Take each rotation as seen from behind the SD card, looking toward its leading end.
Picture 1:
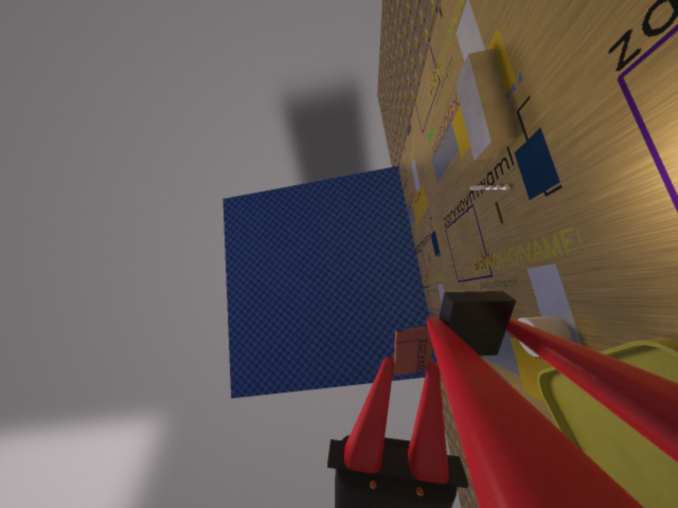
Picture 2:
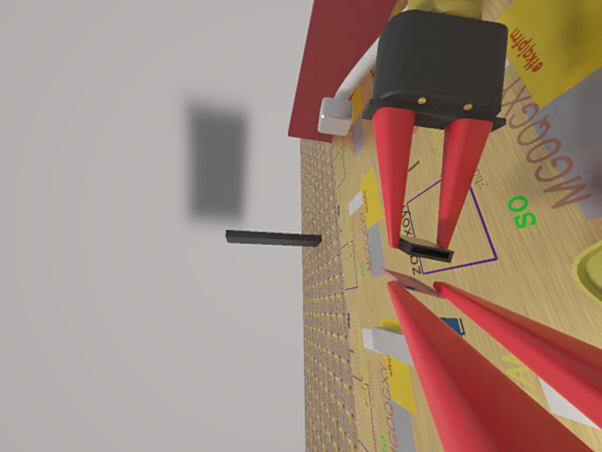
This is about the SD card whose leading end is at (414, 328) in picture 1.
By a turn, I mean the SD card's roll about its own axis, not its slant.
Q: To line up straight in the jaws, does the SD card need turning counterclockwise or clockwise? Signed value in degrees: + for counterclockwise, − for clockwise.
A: 16
